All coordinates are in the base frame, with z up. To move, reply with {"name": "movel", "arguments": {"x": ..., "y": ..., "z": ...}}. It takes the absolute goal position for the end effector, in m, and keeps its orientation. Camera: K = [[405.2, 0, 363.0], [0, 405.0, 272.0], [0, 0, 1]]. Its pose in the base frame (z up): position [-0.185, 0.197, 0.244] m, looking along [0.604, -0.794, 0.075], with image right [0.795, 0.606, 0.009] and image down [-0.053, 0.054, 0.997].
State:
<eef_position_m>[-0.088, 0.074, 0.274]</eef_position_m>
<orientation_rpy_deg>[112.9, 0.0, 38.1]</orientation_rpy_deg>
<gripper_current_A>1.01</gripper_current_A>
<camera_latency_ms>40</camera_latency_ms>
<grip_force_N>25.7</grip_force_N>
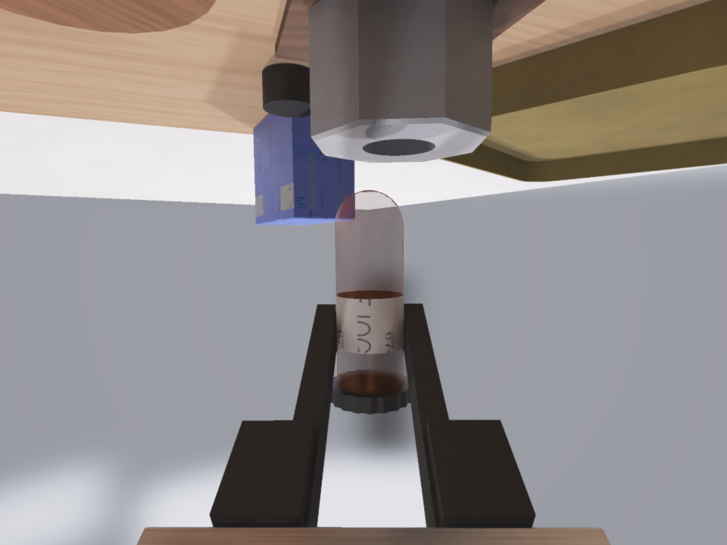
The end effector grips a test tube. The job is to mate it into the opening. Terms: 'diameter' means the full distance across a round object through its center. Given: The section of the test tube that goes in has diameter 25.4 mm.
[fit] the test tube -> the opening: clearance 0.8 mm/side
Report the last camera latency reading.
40 ms

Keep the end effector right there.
{"name": "movel", "arguments": {"x": -0.088, "y": 0.074, "z": 0.274}}
